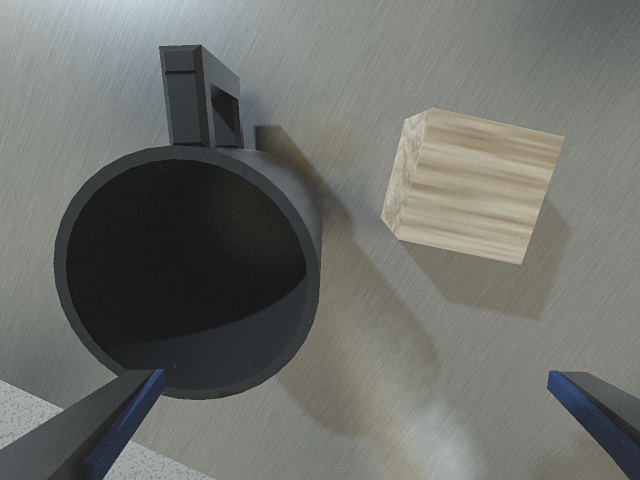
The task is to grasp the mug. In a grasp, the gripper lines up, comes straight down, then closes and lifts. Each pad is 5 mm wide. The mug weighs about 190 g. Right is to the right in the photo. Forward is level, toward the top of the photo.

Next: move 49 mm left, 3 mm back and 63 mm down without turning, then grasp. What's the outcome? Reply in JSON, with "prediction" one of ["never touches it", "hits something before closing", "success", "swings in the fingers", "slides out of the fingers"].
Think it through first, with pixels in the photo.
Open fingertips: [110, 293] and [335, 293]
Their height above the table: 38 mm
Way in: clear.
The fingers overlap it by 44 mm from their tips.
Width at the pads: 64 mm
Once gripped, the pads press on it about 30° from head-on.
Weight: about 190 g
Center of mass: [227, 229], 27 mm horizontally from the middle of where it's gripped
The pads can hold that.
Answer: {"prediction": "success"}
